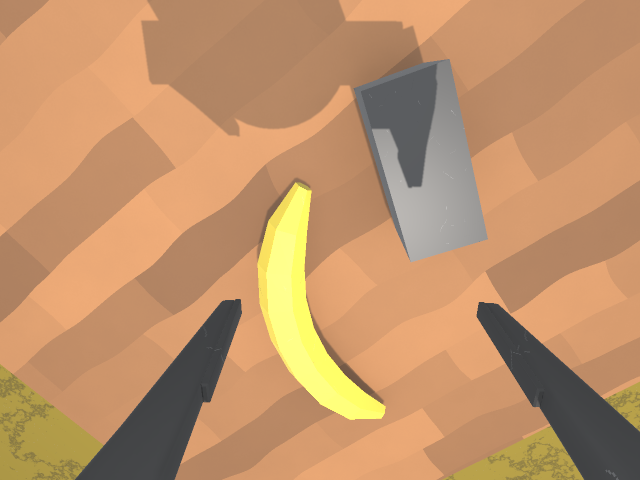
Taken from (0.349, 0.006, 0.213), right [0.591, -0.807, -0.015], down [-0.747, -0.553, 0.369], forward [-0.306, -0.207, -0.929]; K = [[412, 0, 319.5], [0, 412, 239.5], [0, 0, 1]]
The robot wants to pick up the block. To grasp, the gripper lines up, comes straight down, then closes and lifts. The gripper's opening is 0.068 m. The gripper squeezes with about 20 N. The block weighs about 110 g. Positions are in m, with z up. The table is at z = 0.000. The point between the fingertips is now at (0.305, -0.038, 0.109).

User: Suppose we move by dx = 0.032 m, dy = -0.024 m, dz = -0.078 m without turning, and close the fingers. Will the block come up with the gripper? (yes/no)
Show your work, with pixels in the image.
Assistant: Open fingertips: (356, 194) and (506, 195)
Their height above the table: 0.031 m
Way in: clear.
The fingers overlap it by 0.014 m from their tips.
Width at the pads: 0.037 m
Once gripped, the pads press on it about 20° from head-on.
Weight: about 110 g
Center of mass: (417, 159), 0.015 m horizontally from the middle of where it's gripped
The pads can hold that.
Answer: yes

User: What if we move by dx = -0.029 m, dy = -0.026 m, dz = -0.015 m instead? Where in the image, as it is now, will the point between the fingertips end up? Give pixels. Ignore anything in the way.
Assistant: (364, 379)
